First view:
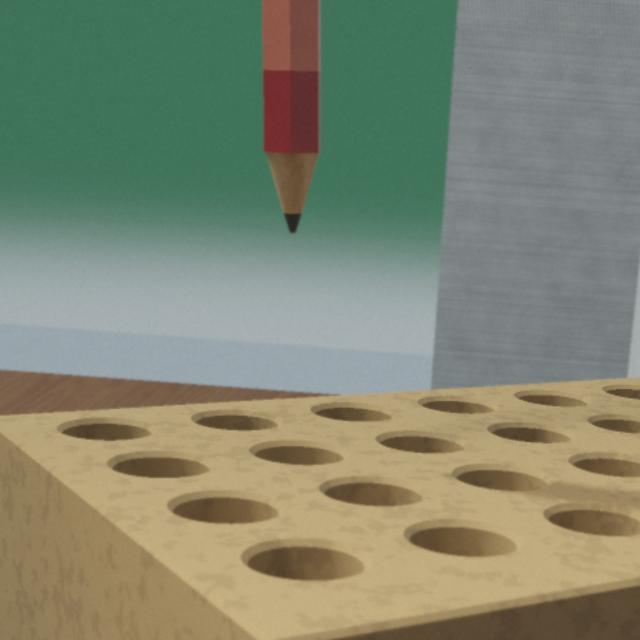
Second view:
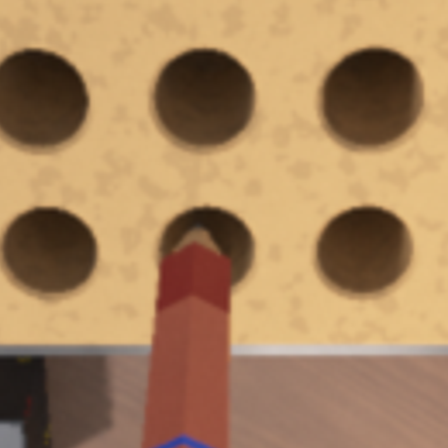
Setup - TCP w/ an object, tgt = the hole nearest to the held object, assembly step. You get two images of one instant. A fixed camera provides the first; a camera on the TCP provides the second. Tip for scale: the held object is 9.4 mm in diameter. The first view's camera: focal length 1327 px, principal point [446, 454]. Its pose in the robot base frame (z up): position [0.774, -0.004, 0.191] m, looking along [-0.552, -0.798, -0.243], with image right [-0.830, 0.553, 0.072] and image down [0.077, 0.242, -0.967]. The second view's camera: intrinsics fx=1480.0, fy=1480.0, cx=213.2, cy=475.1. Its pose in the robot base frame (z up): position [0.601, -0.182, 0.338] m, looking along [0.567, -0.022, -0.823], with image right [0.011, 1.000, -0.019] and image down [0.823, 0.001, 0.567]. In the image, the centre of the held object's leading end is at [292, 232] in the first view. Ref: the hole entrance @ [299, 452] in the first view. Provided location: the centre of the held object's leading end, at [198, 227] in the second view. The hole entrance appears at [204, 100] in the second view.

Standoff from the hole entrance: 35.1 mm
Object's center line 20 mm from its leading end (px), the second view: [193, 313]
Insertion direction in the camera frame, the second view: [0.02, -0.57, 0.82]
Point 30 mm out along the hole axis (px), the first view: [308, 265]
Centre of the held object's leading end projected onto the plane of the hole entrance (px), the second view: [205, 120]
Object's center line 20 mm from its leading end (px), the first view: [291, 97]
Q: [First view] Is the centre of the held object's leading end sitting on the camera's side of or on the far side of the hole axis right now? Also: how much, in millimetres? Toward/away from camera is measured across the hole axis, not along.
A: Camera's side, 1.4 mm
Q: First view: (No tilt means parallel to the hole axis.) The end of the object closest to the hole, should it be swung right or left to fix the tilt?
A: It should be swung left.
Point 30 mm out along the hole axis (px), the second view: [199, 187]
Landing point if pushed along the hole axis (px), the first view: [283, 453]
